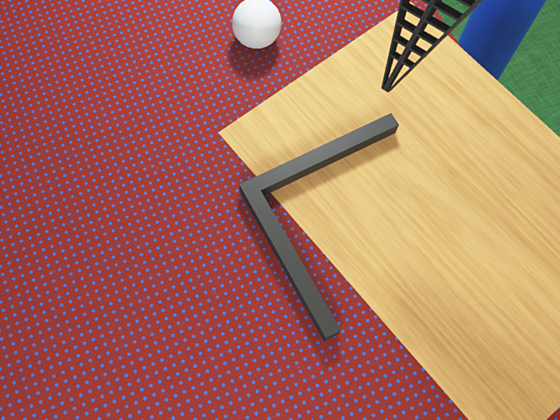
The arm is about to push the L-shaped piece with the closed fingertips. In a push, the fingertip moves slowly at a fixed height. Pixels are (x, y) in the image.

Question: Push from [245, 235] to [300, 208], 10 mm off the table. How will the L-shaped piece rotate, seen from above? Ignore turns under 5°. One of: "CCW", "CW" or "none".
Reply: none
